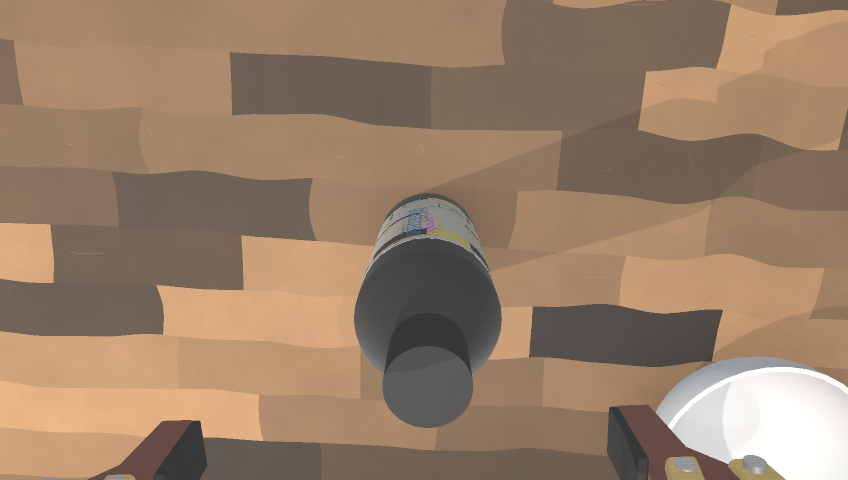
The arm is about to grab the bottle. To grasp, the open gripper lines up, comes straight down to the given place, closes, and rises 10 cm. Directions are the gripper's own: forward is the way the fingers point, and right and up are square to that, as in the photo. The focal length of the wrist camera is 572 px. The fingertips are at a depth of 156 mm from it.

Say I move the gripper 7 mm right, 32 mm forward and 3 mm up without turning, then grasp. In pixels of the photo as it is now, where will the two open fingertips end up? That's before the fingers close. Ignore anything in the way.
[262, 374] and [600, 362]

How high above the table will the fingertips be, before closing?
164 mm

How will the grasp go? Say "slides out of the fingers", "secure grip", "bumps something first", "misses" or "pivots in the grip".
secure grip

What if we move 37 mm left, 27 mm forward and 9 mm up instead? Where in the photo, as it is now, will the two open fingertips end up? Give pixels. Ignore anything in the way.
[117, 369] and [464, 357]

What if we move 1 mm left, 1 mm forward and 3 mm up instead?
[200, 432] and [602, 418]

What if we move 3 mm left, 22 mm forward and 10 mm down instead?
[227, 429] and [575, 417]
